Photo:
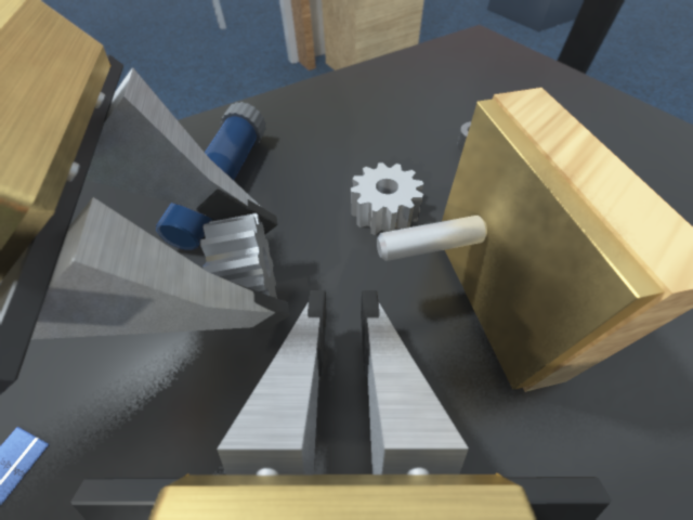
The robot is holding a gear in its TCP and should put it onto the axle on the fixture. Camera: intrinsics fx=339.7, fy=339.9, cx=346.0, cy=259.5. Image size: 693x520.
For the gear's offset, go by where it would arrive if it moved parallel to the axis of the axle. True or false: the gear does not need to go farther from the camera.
True
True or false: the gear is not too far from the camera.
False
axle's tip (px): x=379, y=247
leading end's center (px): x=266, y=261
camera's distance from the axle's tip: 15.0 cm
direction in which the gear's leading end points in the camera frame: [0.98, -0.19, 0.09]
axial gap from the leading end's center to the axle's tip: 50.6 mm
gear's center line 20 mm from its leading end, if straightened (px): x=223, y=269
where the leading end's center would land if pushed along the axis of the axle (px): x=371, y=241
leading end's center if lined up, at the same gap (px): x=263, y=269
